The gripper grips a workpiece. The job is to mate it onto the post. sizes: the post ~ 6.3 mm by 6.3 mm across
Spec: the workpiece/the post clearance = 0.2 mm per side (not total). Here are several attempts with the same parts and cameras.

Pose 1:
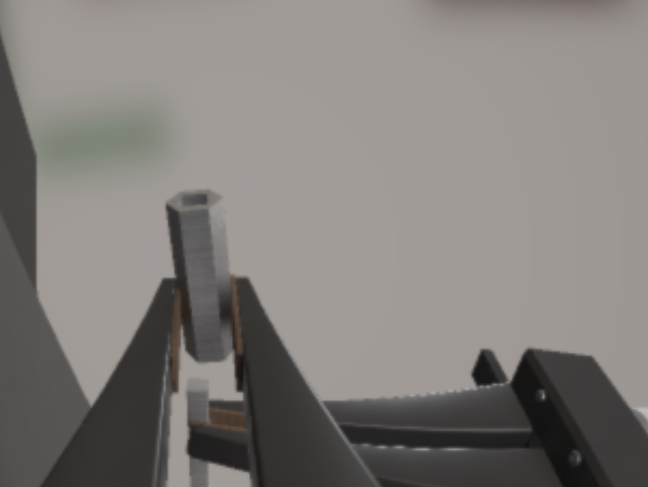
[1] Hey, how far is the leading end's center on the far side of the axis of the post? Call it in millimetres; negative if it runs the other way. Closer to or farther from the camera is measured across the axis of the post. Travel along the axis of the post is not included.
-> -5
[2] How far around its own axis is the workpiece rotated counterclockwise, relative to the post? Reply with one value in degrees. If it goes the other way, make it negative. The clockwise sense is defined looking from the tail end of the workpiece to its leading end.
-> 4
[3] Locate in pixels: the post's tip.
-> (197, 384)
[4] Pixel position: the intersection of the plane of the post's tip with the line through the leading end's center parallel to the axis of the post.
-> (211, 395)

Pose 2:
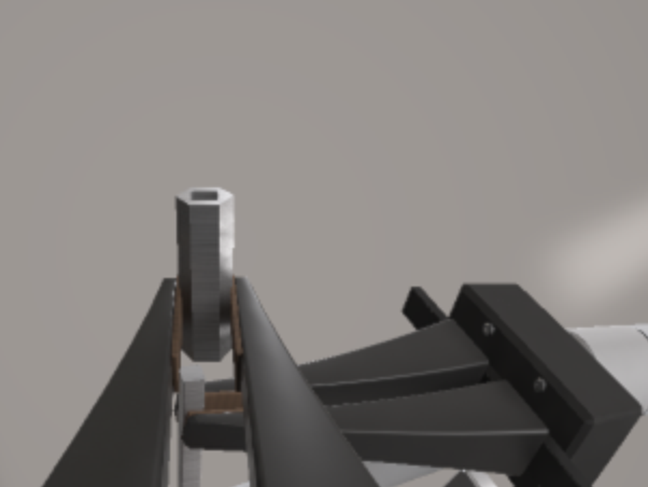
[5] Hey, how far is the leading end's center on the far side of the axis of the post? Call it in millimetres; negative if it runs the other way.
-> 3
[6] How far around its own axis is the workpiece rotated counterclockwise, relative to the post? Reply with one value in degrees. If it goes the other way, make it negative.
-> -14
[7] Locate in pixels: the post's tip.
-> (191, 373)
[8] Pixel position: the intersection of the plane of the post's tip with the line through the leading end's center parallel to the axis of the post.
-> (205, 365)

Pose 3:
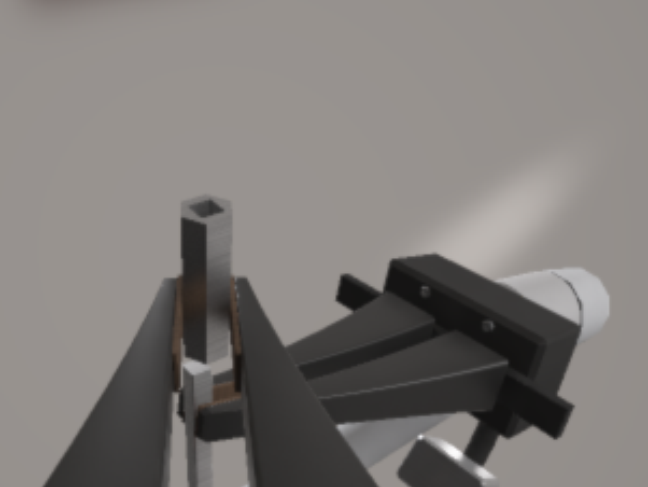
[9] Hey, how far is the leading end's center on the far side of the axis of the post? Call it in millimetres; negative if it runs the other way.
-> -1
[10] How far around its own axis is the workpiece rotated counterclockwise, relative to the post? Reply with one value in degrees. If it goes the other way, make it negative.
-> 1
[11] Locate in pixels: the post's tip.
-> (196, 366)
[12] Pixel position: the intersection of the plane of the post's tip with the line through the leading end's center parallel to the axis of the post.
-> (206, 368)

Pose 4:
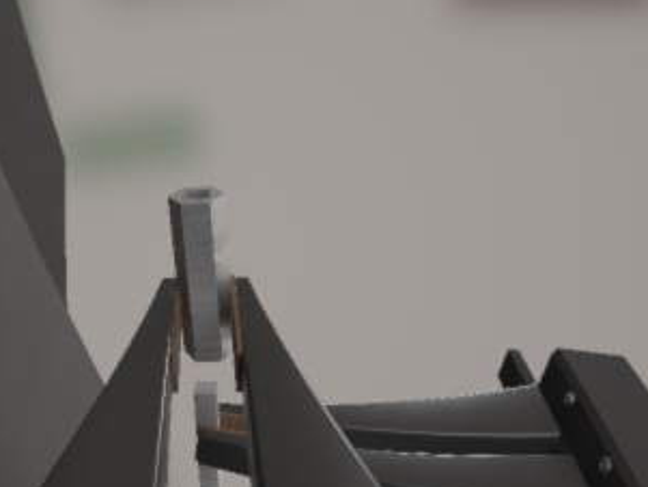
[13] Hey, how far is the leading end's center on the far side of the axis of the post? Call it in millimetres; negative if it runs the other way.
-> 2
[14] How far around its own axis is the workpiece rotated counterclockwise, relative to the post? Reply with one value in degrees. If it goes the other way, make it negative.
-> 5
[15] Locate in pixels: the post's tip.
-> (205, 387)
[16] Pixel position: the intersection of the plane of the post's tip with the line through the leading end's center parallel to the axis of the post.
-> (211, 383)

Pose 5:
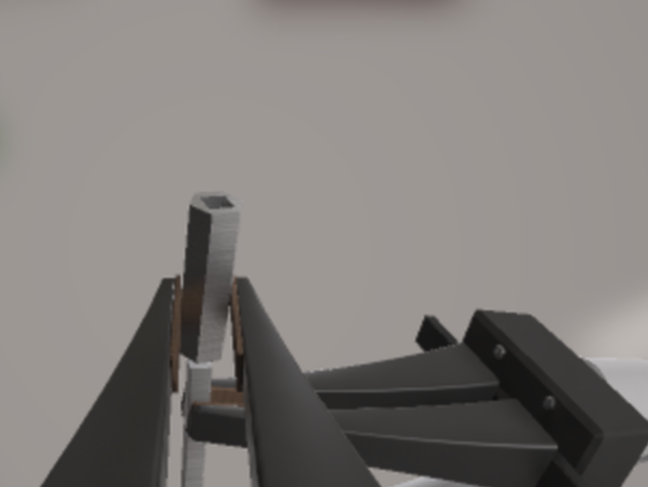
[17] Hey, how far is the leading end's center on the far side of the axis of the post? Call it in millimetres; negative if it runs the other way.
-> 0
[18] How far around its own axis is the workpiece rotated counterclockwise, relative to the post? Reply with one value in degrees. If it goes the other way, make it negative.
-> 10
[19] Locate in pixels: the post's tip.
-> (199, 361)
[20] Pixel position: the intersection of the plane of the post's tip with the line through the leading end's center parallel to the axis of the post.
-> (200, 362)

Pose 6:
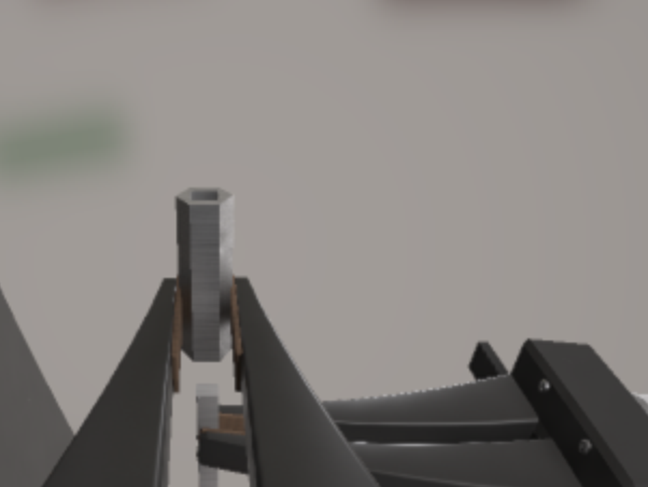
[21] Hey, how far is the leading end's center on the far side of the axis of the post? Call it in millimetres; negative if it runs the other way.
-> 0
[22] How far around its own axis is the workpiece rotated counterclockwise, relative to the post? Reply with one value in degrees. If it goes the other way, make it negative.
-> 0
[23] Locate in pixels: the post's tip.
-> (207, 390)
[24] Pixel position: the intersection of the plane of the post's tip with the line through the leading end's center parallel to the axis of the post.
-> (207, 390)

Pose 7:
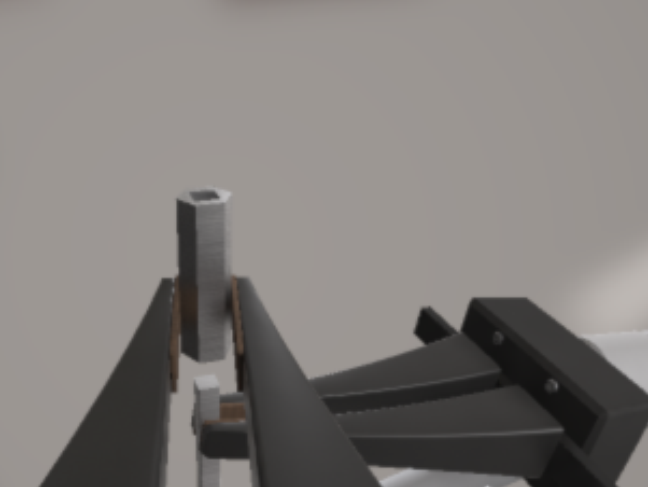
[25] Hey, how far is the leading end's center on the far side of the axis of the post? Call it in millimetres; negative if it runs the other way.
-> 0
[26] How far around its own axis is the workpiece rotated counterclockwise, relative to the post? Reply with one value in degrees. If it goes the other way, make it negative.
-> 0
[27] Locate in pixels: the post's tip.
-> (206, 381)
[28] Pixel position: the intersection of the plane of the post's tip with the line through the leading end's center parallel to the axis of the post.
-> (206, 381)

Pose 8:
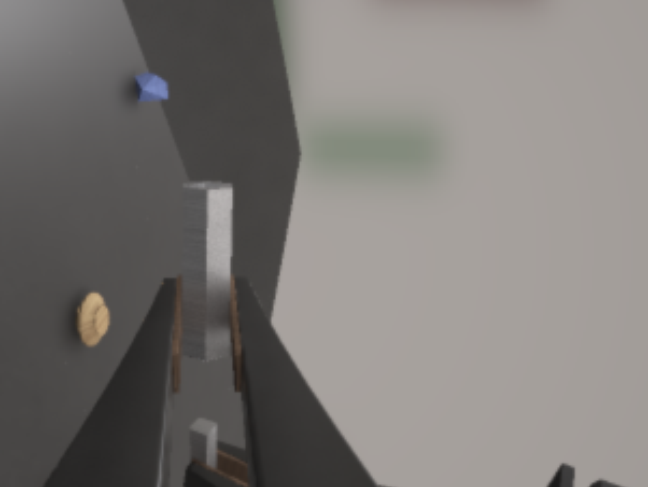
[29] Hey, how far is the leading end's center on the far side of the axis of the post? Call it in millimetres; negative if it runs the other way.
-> -3
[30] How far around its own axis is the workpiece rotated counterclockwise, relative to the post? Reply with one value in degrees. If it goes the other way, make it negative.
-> -1
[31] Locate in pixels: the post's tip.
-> (203, 426)
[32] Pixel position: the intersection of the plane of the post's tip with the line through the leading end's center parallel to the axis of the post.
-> (206, 432)
